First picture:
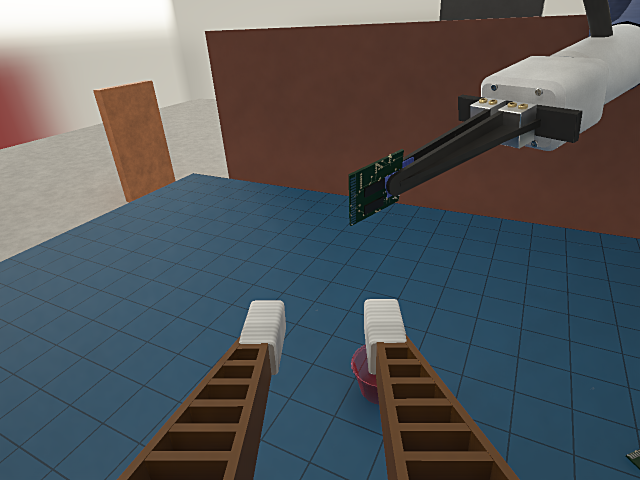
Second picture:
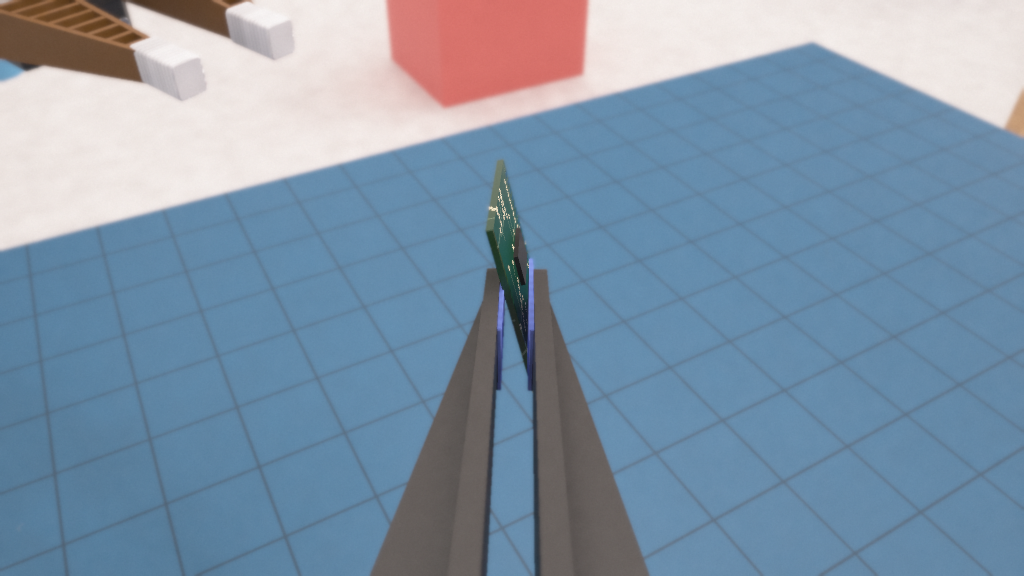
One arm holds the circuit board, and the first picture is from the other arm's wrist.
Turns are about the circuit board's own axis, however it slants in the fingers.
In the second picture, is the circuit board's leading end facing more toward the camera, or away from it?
Away
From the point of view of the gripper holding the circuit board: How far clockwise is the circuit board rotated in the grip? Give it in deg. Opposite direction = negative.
-14.8
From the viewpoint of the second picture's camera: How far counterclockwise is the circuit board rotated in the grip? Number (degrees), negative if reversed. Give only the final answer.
14.8
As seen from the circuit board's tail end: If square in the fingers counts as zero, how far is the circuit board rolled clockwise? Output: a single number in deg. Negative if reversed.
-14.8
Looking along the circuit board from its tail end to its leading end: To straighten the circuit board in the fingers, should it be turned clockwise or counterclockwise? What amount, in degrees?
Clockwise, 14.8°
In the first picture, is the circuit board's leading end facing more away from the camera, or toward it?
Toward
